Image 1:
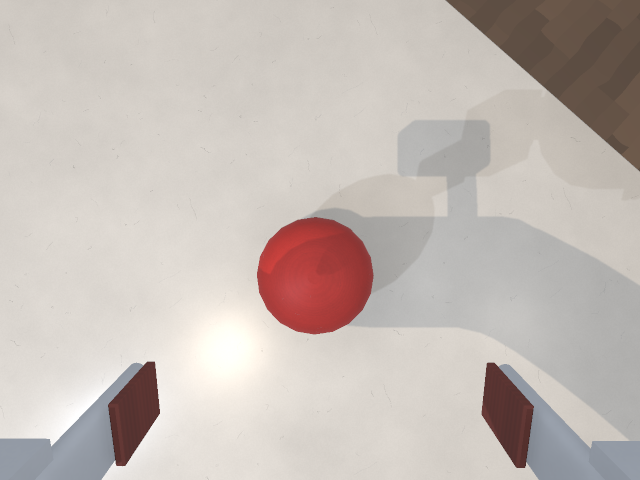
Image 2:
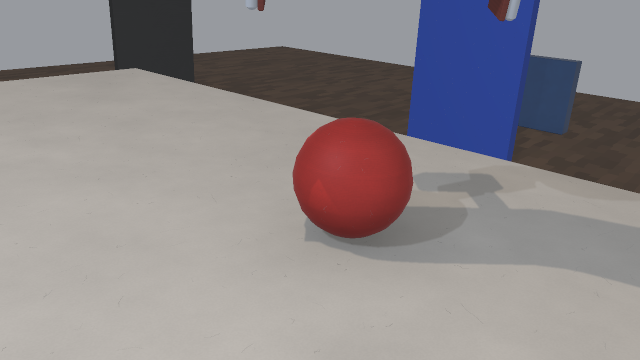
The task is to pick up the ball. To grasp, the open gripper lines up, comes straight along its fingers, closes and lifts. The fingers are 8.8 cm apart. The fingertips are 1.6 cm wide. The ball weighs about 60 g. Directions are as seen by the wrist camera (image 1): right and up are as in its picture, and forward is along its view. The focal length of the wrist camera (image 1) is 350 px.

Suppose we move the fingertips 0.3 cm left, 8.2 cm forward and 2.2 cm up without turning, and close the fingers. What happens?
It's held firmly, and lifts cleanly.

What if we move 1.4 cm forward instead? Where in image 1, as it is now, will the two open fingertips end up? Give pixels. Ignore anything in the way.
(179, 368) and (462, 369)

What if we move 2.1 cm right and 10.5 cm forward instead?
(280, 309) and (434, 310)
